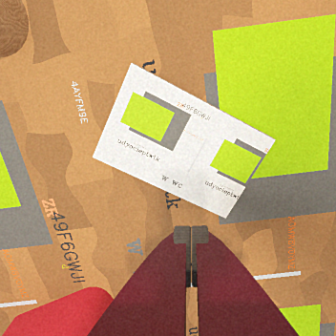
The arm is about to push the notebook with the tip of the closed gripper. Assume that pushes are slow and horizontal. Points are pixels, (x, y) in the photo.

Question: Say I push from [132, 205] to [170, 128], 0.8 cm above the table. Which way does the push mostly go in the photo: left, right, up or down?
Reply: up

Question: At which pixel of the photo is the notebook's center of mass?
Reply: [183, 146]

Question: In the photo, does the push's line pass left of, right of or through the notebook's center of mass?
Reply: Left of it

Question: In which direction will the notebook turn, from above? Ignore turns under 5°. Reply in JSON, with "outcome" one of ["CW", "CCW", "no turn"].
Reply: {"outcome": "CW"}
